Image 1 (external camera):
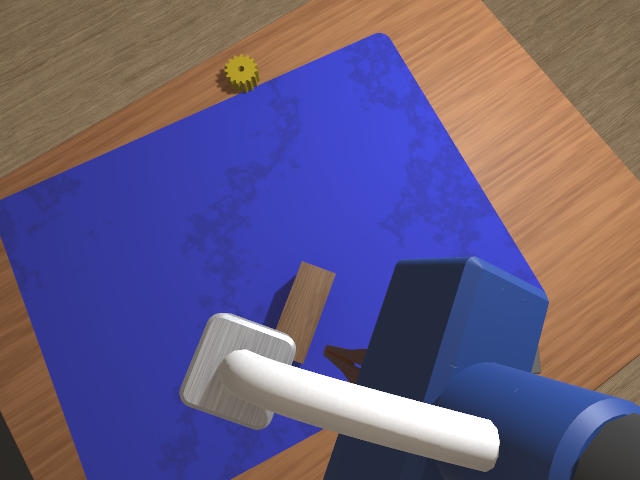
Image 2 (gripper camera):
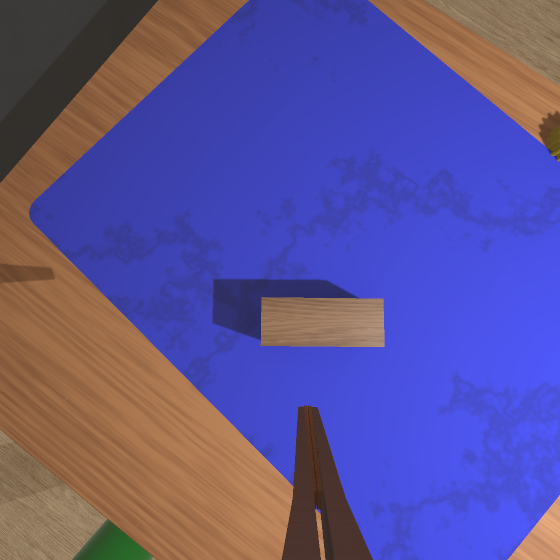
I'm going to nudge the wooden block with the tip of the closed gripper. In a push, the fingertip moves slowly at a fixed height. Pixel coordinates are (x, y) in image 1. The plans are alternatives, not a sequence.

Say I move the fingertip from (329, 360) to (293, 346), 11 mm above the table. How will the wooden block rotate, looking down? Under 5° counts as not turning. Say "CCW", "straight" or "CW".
CW

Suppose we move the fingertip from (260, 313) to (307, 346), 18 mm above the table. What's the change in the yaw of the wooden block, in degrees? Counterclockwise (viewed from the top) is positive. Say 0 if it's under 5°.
49

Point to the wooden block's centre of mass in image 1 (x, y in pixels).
(303, 312)

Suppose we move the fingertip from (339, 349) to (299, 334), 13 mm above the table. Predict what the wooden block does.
It slides, and turns clockwise by about 15° (seen from above).

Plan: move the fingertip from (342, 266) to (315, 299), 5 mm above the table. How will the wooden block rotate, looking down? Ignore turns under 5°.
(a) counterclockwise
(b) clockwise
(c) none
c

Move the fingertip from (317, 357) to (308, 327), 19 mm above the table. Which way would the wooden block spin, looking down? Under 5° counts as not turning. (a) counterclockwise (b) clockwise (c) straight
b

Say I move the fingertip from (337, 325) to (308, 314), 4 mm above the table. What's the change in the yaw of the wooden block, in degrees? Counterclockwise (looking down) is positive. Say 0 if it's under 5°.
0

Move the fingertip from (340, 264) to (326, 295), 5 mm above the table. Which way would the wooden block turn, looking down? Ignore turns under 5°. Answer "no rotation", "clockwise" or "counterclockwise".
clockwise

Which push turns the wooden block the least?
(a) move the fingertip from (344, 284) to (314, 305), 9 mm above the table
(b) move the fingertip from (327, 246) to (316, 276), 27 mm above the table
(b)

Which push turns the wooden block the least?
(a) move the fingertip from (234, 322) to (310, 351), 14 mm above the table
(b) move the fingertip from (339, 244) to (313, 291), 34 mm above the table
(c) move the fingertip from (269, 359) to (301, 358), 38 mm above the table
(b)
